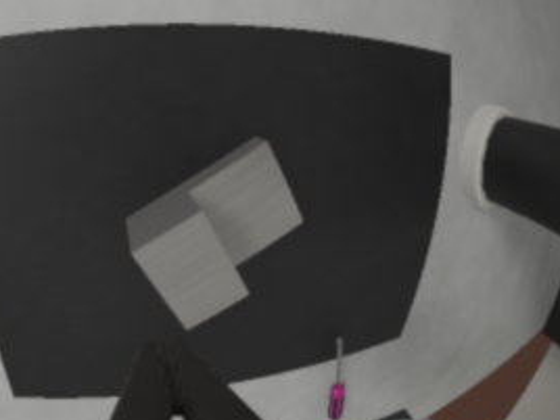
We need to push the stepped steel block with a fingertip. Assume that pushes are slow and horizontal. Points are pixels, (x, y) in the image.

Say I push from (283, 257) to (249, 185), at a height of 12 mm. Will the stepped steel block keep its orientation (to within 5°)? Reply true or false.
false
